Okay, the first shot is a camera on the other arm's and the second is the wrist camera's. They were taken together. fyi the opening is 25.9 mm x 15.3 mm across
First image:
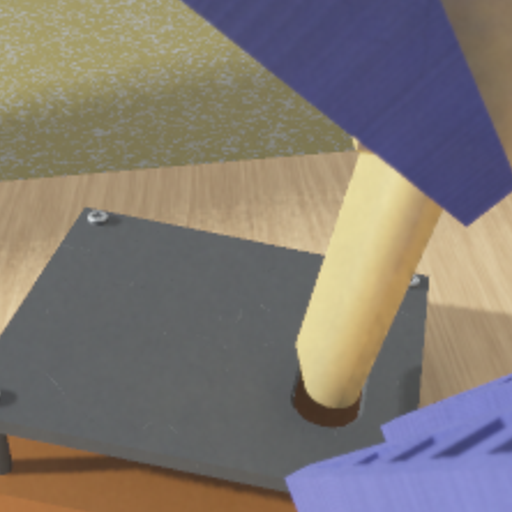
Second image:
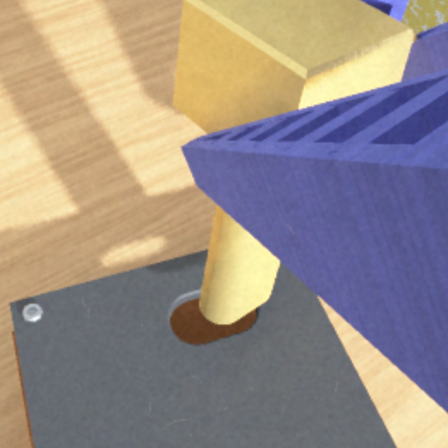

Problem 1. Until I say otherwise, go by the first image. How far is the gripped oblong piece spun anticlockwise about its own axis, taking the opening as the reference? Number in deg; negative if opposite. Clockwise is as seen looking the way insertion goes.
+19.1
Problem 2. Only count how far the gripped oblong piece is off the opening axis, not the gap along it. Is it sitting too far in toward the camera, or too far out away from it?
Too far in toward the camera
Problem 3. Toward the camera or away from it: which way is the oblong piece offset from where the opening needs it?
Toward
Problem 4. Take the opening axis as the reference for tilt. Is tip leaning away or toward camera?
away
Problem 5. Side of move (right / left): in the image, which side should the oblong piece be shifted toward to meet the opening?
Right
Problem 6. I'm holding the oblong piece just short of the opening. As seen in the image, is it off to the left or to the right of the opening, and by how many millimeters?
To the left, 1.5 mm
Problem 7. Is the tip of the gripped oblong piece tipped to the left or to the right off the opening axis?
Left
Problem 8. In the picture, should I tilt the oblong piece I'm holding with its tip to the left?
No
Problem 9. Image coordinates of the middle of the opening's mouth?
(330, 386)
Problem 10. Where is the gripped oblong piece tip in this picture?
(327, 367)
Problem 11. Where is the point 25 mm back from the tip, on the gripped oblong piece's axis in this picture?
(362, 277)
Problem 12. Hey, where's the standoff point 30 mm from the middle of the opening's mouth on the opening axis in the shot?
(354, 273)
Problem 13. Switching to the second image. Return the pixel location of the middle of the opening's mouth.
(214, 312)
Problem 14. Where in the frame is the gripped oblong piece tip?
(235, 296)
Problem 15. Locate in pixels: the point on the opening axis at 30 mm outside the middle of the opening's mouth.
(224, 255)
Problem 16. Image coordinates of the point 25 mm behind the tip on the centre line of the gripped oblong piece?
(250, 234)
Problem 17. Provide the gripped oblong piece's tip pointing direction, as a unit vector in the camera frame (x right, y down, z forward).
[-0.12, 0.77, 0.63]
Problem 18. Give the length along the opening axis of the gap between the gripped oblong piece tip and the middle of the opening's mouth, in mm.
9.2
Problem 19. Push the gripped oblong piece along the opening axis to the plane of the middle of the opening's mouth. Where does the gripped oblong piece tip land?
(232, 312)
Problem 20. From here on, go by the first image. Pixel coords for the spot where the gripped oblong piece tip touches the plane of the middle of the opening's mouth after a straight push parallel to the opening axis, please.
(321, 399)
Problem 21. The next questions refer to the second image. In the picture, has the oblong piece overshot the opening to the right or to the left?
It has overshot to the right.
